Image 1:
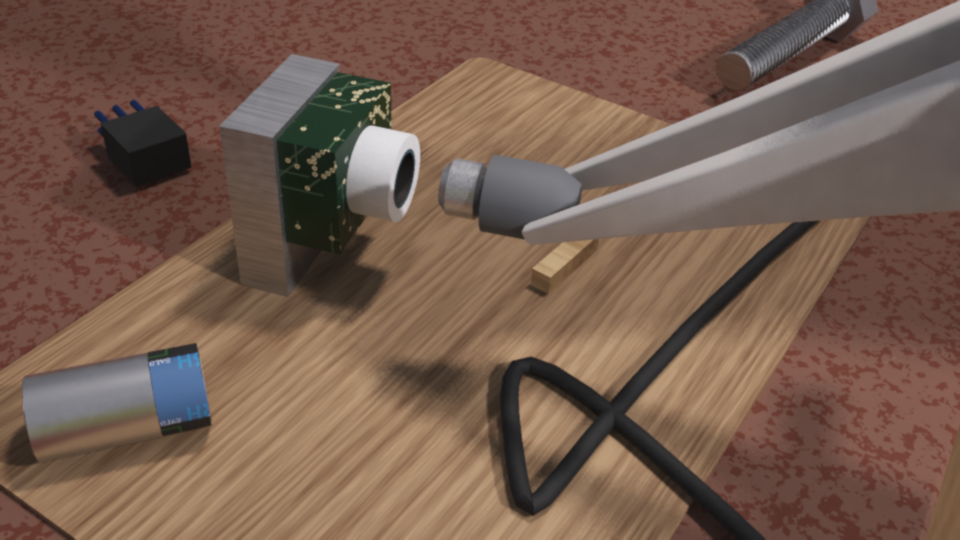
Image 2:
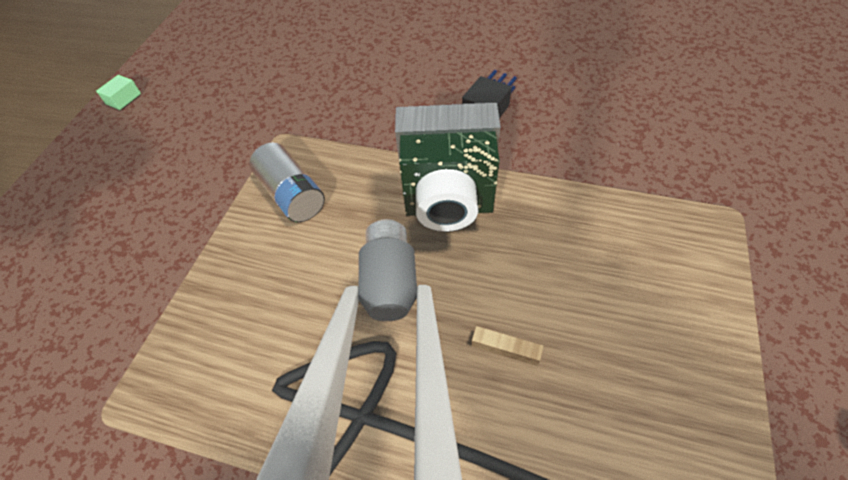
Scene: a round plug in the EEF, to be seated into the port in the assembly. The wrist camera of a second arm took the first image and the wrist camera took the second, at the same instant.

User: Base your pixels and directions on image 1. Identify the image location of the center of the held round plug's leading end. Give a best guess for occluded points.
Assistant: (443, 185)

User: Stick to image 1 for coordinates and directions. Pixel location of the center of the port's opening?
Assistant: (404, 178)

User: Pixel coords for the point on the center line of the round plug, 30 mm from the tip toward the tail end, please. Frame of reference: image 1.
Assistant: (539, 202)

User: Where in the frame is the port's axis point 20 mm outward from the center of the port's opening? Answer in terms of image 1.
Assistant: (459, 190)

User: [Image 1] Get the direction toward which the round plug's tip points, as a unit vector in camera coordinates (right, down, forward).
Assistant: [-0.97, -0.19, 0.16]

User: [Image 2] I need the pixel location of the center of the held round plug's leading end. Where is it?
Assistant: (385, 227)

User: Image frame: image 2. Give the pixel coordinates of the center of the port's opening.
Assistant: (447, 212)

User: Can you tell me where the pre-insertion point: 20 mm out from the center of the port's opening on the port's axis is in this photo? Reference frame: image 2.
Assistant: (448, 246)

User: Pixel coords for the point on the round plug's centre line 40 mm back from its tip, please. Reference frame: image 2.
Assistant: (388, 309)

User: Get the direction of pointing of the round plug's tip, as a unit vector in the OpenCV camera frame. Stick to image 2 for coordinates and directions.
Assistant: [-0.07, -0.82, 0.57]

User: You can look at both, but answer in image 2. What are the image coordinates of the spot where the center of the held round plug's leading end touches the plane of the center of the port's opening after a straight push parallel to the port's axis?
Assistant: (387, 187)

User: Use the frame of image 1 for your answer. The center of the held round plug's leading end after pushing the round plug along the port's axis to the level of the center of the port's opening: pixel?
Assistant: (372, 169)

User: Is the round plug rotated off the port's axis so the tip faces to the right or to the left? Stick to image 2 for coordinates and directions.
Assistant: Left

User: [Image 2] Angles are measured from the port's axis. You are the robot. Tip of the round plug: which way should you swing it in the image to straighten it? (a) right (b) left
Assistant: a

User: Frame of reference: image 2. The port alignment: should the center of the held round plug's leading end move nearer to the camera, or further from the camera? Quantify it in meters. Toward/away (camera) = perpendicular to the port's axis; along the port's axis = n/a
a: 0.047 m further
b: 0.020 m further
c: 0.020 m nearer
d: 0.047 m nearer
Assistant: b
